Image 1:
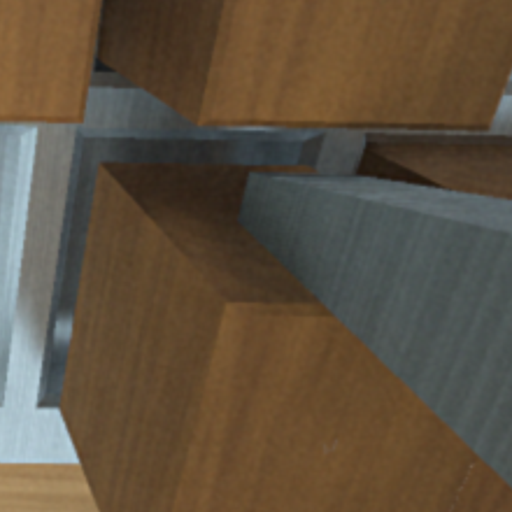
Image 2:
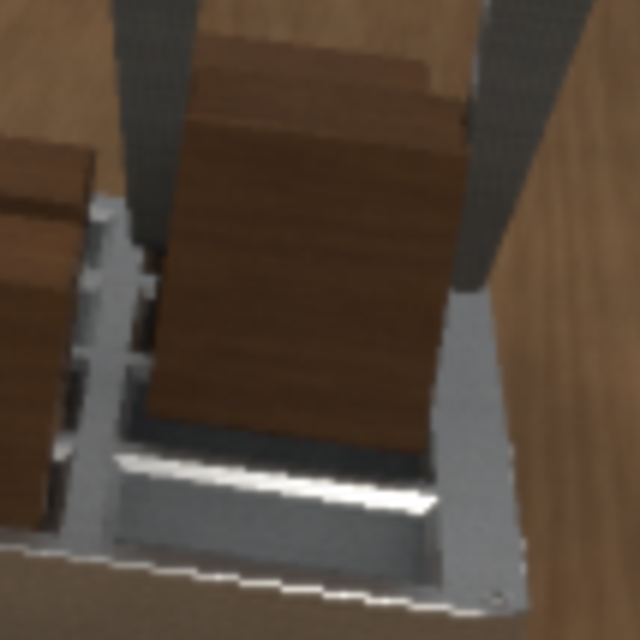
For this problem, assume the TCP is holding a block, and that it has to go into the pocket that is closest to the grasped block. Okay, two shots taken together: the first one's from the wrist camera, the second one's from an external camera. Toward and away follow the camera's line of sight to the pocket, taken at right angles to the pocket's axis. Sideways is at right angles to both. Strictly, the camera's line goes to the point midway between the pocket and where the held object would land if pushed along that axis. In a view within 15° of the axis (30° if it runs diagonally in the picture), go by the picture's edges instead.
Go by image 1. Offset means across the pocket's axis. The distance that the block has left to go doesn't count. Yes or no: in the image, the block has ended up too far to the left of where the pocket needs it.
Yes
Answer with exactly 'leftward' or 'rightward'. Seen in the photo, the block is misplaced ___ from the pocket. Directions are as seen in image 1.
leftward
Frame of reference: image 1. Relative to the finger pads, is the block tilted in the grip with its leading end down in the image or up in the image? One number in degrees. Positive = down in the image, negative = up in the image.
0
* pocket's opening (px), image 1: [168, 282]
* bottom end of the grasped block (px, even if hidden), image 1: [172, 294]
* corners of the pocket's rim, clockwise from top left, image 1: [87, 140], [309, 144], [236, 402], [47, 399]
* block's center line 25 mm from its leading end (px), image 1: [229, 368]
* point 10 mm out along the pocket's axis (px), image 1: [188, 307]
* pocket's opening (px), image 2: [276, 422]
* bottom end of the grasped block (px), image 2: [285, 406]
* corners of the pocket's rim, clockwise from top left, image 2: [137, 368], [418, 407], [423, 478], [127, 437]
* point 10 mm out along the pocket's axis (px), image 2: [284, 366]
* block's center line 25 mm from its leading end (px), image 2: [305, 265]
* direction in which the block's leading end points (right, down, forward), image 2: [-0.11, 0.96, 0.26]
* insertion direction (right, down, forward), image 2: [-0.11, 0.96, 0.26]
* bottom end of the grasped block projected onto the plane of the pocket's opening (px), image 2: [282, 423]
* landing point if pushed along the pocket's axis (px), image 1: [166, 287]
